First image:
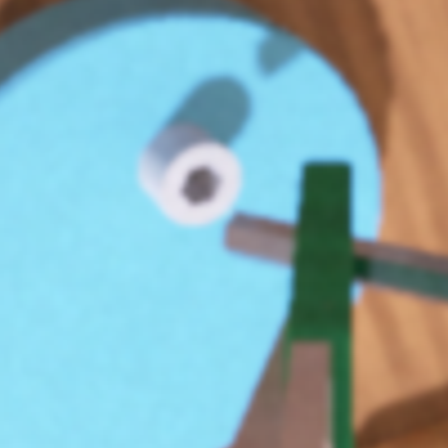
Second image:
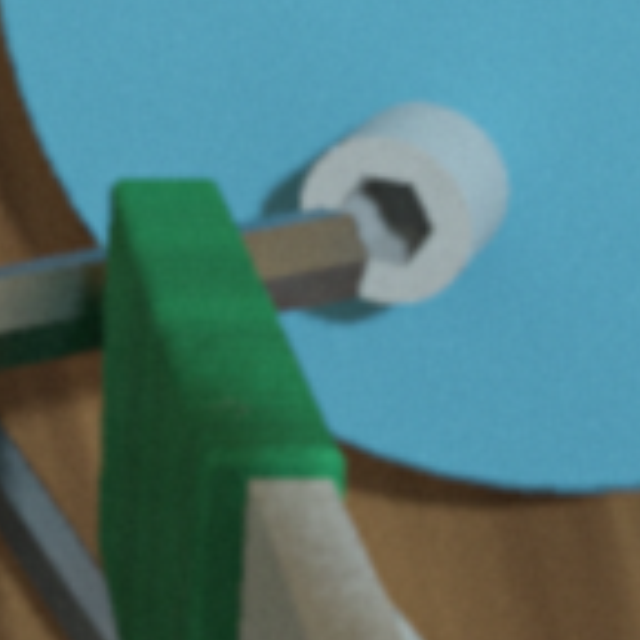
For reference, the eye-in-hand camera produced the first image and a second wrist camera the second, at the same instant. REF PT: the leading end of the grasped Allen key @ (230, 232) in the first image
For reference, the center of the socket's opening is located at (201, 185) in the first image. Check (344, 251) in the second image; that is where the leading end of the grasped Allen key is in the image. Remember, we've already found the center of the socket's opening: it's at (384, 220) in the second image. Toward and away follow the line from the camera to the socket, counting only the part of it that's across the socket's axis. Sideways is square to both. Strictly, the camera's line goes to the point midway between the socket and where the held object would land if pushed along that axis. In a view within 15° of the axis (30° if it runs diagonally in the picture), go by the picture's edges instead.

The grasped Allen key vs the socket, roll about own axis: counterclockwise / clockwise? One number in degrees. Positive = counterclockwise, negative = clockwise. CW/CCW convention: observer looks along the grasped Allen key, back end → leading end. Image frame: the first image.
13

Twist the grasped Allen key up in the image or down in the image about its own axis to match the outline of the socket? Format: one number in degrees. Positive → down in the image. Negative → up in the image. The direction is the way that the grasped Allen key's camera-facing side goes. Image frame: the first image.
-13

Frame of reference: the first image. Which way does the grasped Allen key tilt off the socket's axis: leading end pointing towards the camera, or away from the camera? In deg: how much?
22 degrees towards

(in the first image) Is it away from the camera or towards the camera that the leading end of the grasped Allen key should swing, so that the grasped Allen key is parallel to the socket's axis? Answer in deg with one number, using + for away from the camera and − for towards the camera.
22

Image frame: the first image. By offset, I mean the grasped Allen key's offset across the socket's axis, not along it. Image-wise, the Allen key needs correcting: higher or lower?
Higher

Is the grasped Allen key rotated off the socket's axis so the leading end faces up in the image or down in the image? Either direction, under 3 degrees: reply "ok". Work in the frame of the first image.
down

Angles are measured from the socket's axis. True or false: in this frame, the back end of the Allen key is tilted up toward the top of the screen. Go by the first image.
True
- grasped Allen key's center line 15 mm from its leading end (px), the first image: (336, 255)
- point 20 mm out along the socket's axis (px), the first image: (270, 250)
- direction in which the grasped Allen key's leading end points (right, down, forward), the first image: [-0.91, -0.13, 0.39]
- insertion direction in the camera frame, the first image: [-0.52, -0.28, 0.81]
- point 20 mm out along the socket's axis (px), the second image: (273, 325)
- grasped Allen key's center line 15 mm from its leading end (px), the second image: (134, 292)
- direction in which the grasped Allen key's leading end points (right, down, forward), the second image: [0.91, -0.13, 0.39]
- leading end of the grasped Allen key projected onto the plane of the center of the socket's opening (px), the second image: (400, 198)
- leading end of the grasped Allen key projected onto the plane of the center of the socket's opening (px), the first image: (196, 198)
